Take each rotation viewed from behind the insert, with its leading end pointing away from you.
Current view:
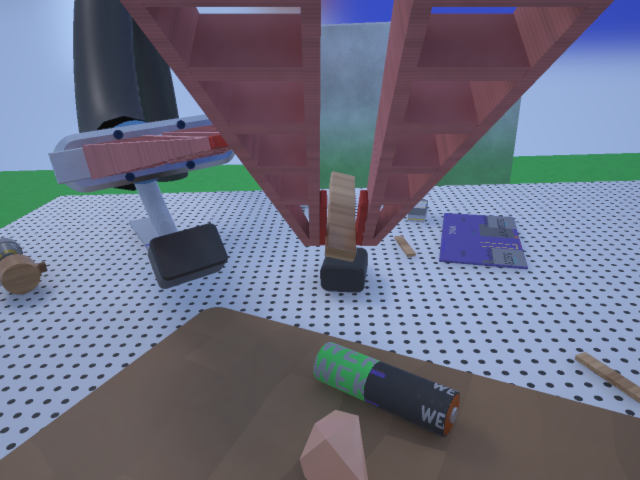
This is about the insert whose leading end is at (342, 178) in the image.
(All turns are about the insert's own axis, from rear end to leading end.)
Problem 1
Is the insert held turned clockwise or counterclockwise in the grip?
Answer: Clockwise
